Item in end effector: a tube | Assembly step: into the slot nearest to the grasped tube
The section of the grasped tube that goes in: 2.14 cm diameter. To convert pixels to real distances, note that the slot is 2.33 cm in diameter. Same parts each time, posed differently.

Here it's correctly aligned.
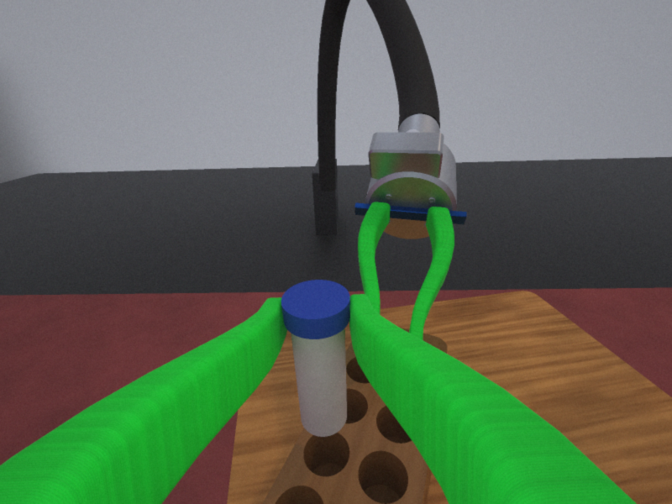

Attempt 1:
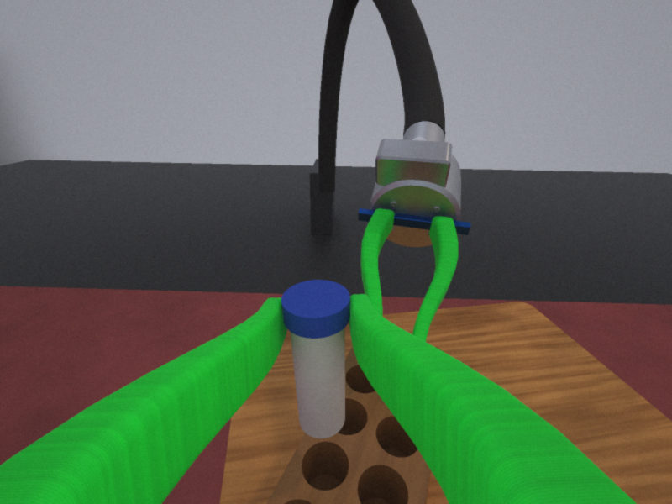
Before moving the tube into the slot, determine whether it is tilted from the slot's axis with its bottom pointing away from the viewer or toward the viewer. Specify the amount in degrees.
1° toward
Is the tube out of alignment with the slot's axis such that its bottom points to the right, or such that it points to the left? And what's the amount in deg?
2° right
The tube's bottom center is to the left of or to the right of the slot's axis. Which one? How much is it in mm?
1.4 mm left
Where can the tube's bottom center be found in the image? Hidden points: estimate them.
x=322, y=417
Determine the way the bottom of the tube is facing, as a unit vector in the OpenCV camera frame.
[0.02, 0.90, 0.43]
